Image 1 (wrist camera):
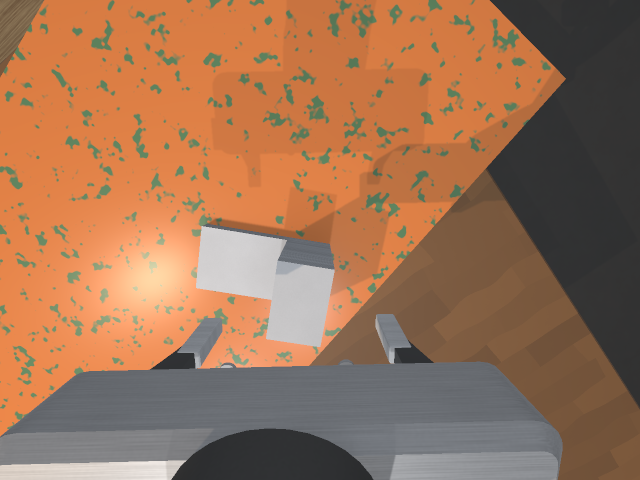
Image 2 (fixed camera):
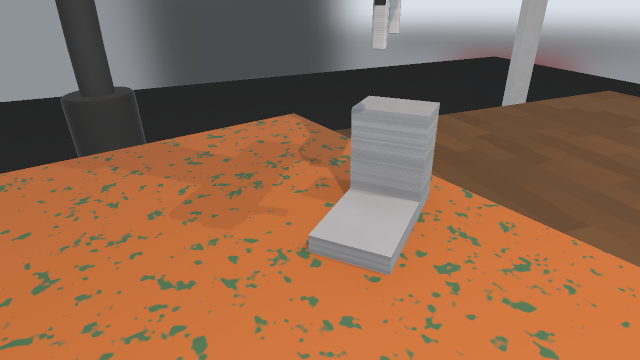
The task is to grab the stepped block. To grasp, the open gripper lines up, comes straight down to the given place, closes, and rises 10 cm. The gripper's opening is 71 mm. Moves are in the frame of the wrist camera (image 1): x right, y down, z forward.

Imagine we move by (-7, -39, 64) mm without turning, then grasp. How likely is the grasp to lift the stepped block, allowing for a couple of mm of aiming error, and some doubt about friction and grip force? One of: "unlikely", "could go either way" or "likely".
unlikely

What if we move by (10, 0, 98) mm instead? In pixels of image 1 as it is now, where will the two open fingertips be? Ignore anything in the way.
(274, 290) and (365, 288)

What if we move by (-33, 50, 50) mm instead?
(194, 382) and (307, 379)

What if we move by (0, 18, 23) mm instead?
(236, 347) and (367, 344)

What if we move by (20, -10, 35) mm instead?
(275, 290) and (398, 287)

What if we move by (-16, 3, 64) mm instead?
(229, 303) and (335, 300)

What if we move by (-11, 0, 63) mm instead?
(235, 298) and (341, 296)

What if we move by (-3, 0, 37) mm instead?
(236, 307) and (358, 304)

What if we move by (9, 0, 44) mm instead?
(260, 304) and (377, 301)
